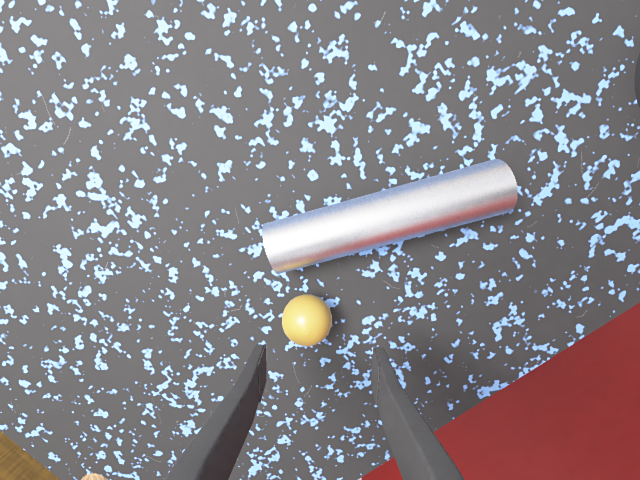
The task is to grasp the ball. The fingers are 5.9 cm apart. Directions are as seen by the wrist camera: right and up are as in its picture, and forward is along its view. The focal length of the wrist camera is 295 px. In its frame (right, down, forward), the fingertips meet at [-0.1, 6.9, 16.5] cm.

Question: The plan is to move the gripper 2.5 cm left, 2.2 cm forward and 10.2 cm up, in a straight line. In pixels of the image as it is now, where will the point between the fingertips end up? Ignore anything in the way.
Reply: [279, 188]

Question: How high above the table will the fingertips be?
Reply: 1.8 cm

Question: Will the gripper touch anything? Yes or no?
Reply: Yes

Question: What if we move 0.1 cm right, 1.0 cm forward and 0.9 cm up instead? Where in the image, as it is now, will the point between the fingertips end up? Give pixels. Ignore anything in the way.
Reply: [320, 340]

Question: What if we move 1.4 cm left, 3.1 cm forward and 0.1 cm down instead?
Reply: [298, 346]

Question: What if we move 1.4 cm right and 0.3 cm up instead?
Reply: [344, 358]

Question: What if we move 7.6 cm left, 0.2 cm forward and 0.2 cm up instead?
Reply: [183, 360]

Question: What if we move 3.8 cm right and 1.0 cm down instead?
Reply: [387, 381]

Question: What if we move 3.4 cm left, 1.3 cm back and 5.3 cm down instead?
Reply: [252, 478]

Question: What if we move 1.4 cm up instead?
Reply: [319, 338]
